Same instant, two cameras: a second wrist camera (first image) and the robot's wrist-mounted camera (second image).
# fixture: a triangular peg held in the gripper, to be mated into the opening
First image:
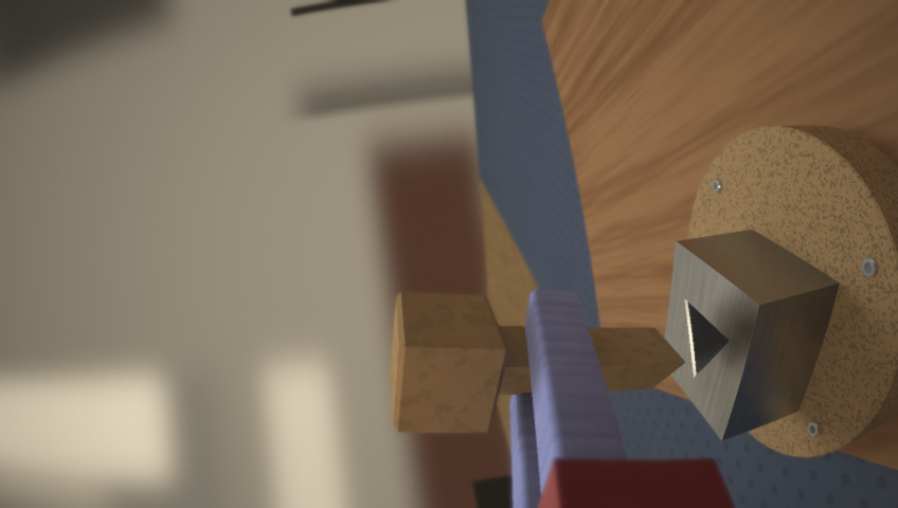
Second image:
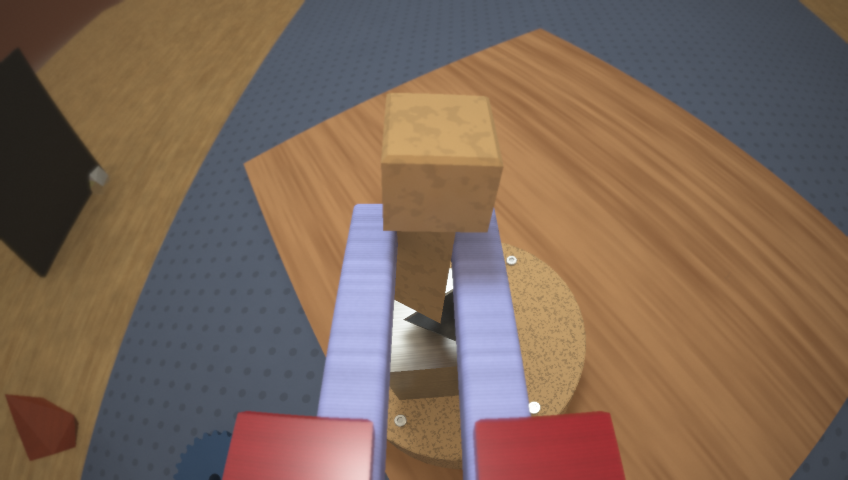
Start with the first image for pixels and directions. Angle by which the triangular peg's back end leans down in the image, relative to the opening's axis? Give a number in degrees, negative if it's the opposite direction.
-9
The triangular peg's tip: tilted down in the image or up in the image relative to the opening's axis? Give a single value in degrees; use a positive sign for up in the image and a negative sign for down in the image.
-9
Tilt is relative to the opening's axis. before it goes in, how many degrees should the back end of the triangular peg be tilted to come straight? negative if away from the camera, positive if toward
-9°
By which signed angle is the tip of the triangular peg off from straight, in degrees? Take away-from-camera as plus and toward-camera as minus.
+9°
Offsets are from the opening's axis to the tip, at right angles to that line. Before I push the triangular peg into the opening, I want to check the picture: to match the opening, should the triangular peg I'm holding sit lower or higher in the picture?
higher
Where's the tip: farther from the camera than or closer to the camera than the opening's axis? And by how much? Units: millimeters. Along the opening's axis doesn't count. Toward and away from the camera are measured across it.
2.4 mm farther
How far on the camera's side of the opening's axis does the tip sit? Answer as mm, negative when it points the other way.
-2.4
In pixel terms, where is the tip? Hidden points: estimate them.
[667, 359]
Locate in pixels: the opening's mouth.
[701, 339]
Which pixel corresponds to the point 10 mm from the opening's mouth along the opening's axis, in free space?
[667, 347]
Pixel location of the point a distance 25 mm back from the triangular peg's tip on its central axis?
[574, 362]
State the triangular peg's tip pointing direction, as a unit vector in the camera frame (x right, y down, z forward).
[0.99, 0.06, 0.16]
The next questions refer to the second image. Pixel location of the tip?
[423, 301]
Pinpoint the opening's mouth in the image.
[440, 315]
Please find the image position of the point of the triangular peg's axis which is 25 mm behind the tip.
[428, 250]
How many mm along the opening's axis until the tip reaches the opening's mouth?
9.5 mm
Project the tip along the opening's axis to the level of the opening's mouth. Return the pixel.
[429, 316]
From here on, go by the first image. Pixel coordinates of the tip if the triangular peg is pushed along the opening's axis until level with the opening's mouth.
[699, 351]
